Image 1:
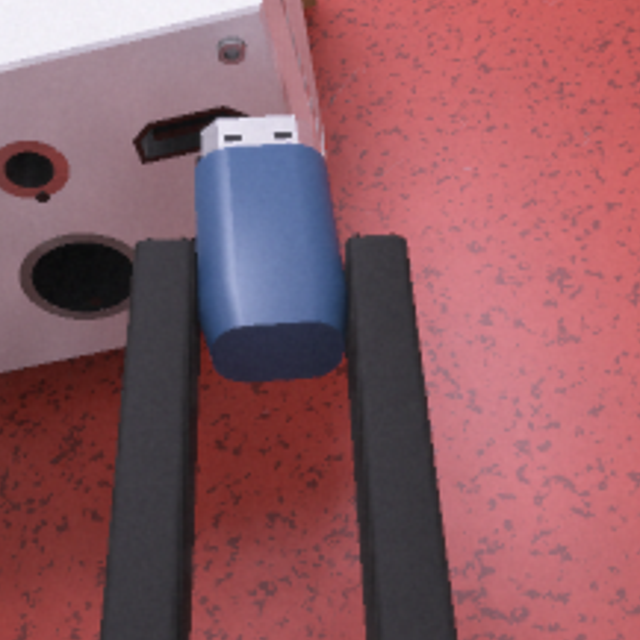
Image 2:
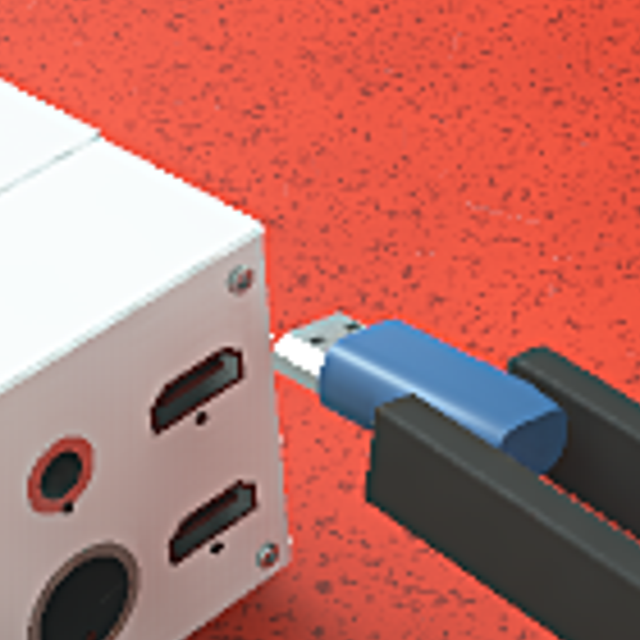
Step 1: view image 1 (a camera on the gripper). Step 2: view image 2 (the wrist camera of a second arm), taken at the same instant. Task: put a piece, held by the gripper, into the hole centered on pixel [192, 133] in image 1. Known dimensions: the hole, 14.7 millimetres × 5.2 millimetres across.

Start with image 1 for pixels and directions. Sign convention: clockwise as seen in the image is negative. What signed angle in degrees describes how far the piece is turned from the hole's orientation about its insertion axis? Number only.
-12

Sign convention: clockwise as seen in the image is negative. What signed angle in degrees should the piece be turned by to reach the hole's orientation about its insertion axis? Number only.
12

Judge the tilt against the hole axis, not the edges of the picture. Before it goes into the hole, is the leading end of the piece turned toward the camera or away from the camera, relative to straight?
away

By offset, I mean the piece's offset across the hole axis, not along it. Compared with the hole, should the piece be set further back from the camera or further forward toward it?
Further back

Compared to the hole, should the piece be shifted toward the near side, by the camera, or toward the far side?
Toward the far side, 10 mm.

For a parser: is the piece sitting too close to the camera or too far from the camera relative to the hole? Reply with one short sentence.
It is too close to the camera.

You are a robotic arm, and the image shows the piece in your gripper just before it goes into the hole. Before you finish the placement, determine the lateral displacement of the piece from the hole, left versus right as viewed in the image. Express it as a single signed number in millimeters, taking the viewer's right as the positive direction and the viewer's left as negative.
+9 mm
